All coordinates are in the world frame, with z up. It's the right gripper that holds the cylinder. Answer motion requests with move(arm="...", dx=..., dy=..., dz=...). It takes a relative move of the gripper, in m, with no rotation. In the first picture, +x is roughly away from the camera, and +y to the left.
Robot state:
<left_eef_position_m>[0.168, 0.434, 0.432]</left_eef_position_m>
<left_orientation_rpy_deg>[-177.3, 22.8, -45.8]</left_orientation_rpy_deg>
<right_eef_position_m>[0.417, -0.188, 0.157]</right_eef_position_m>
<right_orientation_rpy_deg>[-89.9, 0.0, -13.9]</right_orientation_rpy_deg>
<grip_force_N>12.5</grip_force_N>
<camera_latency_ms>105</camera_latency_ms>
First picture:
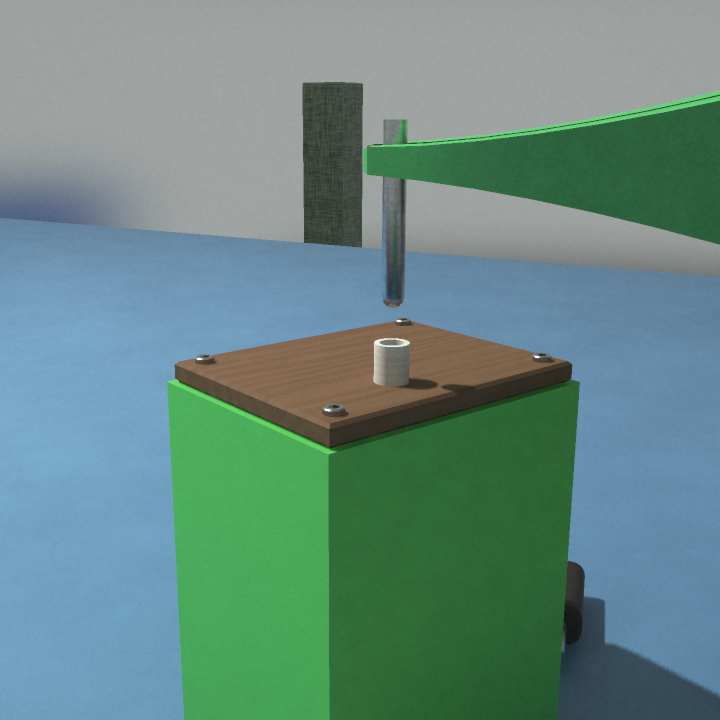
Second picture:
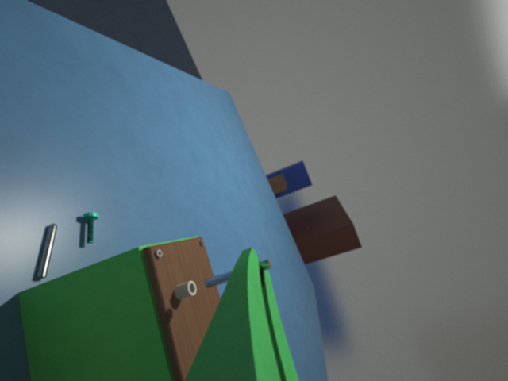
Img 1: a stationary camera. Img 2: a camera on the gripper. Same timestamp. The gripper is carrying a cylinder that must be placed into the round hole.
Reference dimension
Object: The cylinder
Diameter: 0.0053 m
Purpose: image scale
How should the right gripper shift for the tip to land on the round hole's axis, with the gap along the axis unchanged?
move(arm="right", dx=0.000, dy=0.000, dz=0.000)
